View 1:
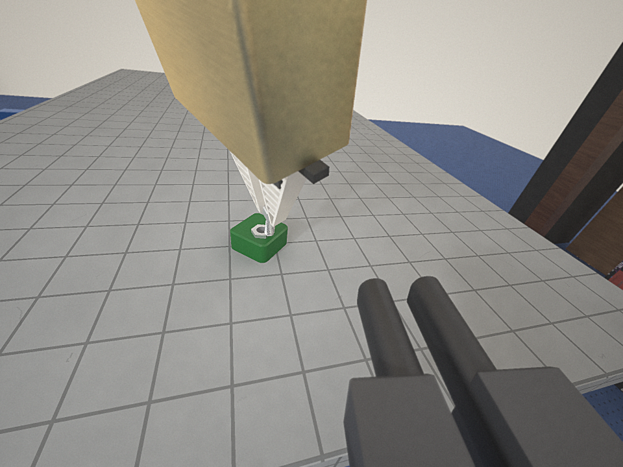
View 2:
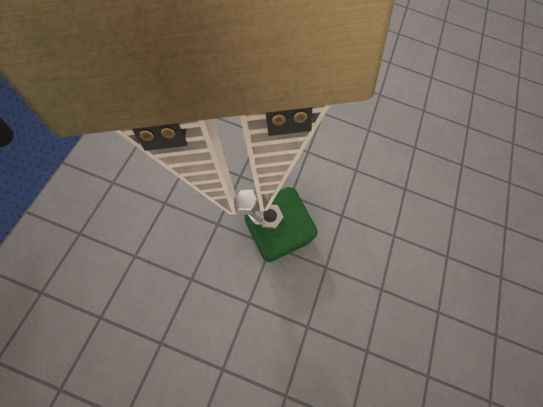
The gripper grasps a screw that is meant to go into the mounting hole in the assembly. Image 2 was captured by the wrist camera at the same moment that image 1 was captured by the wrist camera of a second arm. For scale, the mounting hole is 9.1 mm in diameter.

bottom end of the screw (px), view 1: [269, 232]
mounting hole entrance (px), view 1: [261, 229]
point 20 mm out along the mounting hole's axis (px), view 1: [261, 209]
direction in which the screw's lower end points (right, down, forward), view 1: [-0.21, 0.59, 0.78]
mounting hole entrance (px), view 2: [269, 215]
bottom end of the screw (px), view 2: [258, 219]
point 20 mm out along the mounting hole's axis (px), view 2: [272, 204]
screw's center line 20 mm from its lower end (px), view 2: [250, 206]
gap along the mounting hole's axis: 1 mm
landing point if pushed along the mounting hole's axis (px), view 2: [257, 219]
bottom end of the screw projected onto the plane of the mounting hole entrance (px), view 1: [269, 233]
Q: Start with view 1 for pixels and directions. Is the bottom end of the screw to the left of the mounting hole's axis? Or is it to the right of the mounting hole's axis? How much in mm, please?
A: 6 mm right
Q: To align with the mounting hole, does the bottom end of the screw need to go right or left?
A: left
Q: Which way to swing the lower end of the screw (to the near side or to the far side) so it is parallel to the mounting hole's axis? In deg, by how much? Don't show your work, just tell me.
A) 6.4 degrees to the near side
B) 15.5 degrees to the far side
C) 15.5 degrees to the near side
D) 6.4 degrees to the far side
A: C
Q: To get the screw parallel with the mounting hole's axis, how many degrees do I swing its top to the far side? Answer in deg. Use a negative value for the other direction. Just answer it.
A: 15.5
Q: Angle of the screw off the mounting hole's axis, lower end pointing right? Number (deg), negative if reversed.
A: -3.6
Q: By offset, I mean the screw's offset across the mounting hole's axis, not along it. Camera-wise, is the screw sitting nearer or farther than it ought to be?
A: nearer
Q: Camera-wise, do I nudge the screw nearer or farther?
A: farther
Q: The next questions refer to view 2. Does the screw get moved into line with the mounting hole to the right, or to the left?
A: right
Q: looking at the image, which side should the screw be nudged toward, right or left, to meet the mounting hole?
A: right
